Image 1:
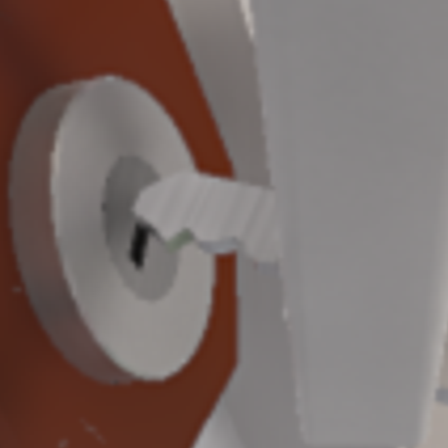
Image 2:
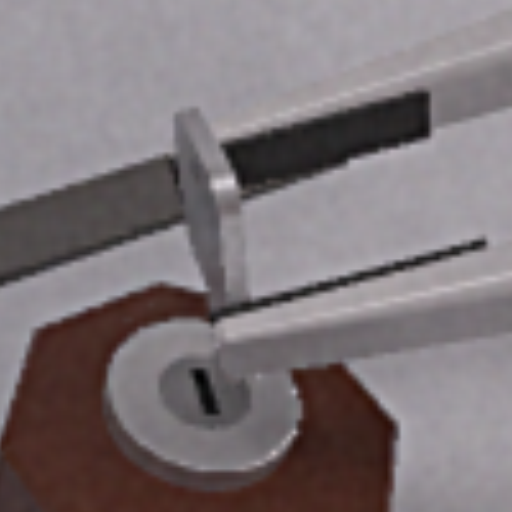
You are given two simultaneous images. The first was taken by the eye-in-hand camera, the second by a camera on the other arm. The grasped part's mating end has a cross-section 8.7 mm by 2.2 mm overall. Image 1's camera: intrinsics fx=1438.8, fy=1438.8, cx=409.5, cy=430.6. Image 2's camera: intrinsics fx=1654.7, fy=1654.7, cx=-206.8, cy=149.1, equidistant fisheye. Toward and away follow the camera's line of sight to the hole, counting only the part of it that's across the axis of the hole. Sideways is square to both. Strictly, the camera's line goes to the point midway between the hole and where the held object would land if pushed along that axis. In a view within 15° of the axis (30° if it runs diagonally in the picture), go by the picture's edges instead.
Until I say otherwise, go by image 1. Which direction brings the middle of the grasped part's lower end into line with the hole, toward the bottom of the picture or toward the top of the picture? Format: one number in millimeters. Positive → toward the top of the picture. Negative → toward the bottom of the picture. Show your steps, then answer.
Tip at (140, 206), hole at (142, 228)
Gap along the axis ≈ 1.6 mm
Pushed straight in, it lands at (126, 208)
Its miss has a component of 22.3 px toward the top of the picture
Scale that way ≈ 10.23 px/mm
Offset = 22.3 / 10.23 = 2.2 mm
=> -2.2

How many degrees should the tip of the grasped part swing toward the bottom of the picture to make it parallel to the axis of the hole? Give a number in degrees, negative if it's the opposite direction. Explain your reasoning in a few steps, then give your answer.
Tip at (140, 206)
10 mm back along its center line: (234, 226)
If it were straight, that would be at (231, 191)
The difference has a component of 35.5 px toward the bottom of the picture
At about 10.57 px/mm, that's 35.5 / 10.57 = 3.4 mm
Its back end leans asin(3.4 / 10) = 20° that way, so its tip points toward the top of the picture
=> 20

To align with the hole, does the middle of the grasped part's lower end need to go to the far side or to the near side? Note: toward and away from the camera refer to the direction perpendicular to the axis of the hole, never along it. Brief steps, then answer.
Image 1: tip at (140, 206), hole at (142, 228)
Image 2: tip at (227, 383), hole at (205, 391)
Let g be the gap along the axis, d the offset away from image 1's camera, and s the offset downward in image 1
s ≈ -2.2 mm
In image 1 it looks 0.2 mm out along the axis: 0.87 g + 0.49 d = 0.2
In image 2 it looks 2.2 mm out along the axis: 0.68 g - 0.69 d + 0.24 s = 2.2
Solving: g = 1.6 mm, d = -2.4 mm
=> far side

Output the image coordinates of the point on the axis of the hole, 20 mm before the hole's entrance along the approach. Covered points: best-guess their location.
(325, 199)

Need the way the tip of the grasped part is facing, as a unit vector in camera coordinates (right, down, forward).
[-0.95, -0.23, 0.23]

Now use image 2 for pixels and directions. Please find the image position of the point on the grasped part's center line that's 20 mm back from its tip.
(217, 277)

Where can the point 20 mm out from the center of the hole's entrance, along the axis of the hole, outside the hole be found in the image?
(236, 302)

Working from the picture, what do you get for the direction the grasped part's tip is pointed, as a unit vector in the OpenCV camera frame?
[0.22, 0.85, 0.48]

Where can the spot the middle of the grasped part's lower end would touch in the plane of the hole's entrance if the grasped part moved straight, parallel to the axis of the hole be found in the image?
(225, 390)

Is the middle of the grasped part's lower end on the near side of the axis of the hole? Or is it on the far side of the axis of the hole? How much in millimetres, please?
1.6 mm to the far side

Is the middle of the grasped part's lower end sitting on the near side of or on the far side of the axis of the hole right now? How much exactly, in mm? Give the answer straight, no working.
1.6 mm to the far side
